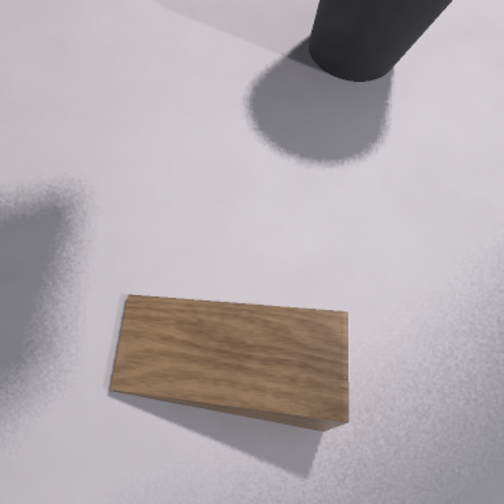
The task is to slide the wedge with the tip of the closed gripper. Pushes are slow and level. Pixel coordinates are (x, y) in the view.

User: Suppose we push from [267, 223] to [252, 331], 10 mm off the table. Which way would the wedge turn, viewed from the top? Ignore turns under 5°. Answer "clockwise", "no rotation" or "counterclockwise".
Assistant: no rotation

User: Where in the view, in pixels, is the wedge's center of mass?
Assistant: [251, 360]

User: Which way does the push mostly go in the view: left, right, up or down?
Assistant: down
